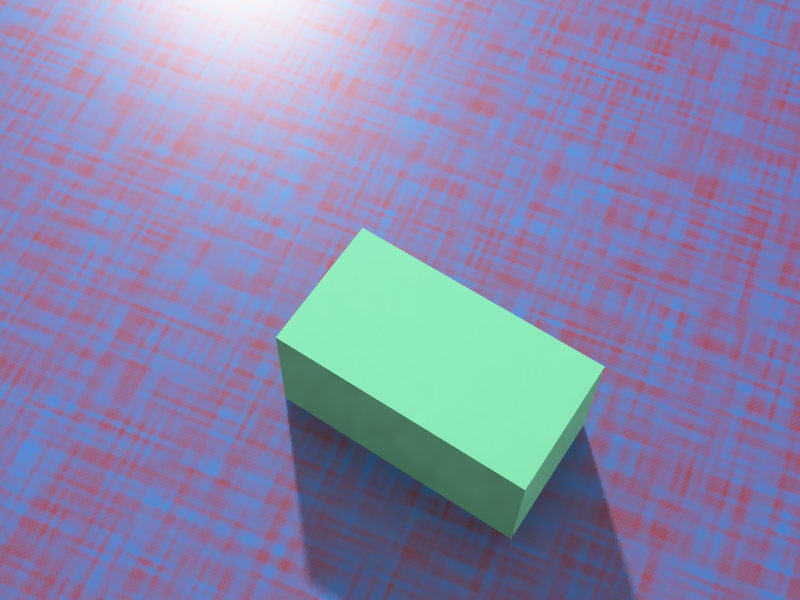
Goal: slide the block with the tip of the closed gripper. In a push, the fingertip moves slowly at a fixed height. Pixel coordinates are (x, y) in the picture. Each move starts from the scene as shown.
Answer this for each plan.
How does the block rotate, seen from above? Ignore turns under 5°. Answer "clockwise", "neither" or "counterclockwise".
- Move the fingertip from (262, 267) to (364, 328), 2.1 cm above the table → neither
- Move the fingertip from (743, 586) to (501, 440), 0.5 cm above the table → neither
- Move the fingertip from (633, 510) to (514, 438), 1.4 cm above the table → neither
